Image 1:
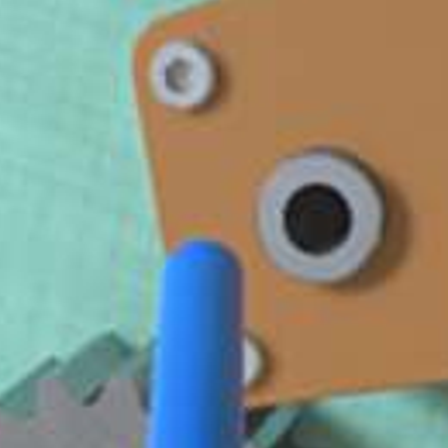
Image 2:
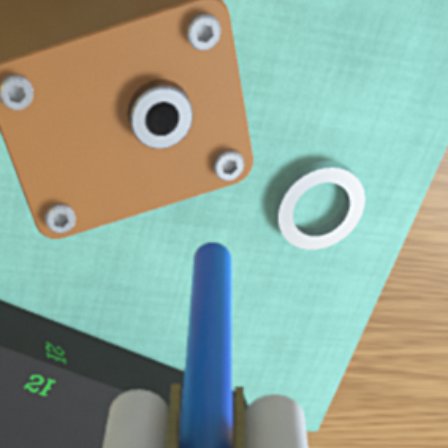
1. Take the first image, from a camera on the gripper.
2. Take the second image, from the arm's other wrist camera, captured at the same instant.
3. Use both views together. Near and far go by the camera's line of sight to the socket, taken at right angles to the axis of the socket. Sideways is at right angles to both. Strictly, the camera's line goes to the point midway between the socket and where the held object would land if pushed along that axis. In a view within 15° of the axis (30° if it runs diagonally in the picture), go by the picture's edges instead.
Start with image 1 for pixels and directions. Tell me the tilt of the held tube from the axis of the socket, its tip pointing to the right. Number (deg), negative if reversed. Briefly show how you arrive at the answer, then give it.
Tip at x=202, y=279
20 mm back along its center line: x=198, y=394
If it were straight, that would be at x=130, y=338
The difference has a component of 65.3 px to the right
At about 13.9 px/mm, that's 65.3 / 13.9 = 4.7 mm
Its rear end leans asin(4.7 / 20) = 14° that way, so its tip points to the left
=> -14
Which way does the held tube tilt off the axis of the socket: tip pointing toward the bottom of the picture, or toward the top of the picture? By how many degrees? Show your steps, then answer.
Tip at x=202, y=279
20 mm back along its center line: x=198, y=394
If it were straight, that would be at x=130, y=338
The difference has a component of 54.4 px toward the bottom of the picture
At about 14.31 px/mm, that's 54.4 / 14.31 = 3.8 mm
Its rear end leans asin(3.8 / 20) = 11° that way, so its tip points toward the top of the picture
=> Up, 11°
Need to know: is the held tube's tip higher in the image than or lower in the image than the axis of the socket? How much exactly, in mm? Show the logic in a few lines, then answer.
Tip at x=202, y=279, socket at x=317, y=219
Gap along the axis ≈ 44.1 mm
Pushed straight in, it lands at x=319, y=184
Its miss has a component of 35.6 px toward the top of the picture
Scale that way ≈ 10.83 px/mm
Offset = 35.6 / 10.83 = 3.3 mm
=> Higher, 3.3 mm
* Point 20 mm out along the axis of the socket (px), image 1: x=270, y=261
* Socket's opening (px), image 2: x=162, y=119
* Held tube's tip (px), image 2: x=212, y=260
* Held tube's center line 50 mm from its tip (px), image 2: x=206, y=416
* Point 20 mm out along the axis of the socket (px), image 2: x=183, y=170
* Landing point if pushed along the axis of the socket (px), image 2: x=162, y=135
